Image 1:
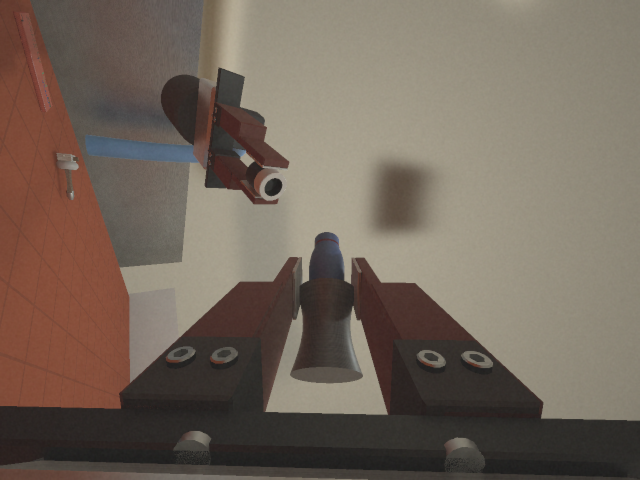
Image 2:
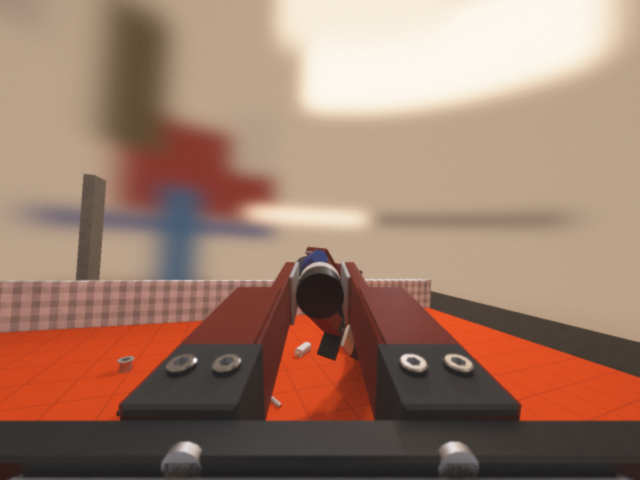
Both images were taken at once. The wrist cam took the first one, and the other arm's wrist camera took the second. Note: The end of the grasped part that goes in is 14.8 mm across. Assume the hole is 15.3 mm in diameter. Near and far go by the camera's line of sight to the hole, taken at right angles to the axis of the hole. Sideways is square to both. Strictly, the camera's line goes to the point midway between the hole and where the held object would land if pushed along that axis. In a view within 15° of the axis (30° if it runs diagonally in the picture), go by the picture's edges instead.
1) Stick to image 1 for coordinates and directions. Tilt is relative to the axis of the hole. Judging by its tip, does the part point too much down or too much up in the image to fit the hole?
up

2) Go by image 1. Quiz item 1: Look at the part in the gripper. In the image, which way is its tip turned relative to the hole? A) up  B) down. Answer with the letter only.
A

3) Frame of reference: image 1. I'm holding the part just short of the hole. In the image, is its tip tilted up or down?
Up

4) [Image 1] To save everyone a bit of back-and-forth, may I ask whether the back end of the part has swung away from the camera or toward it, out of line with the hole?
Toward
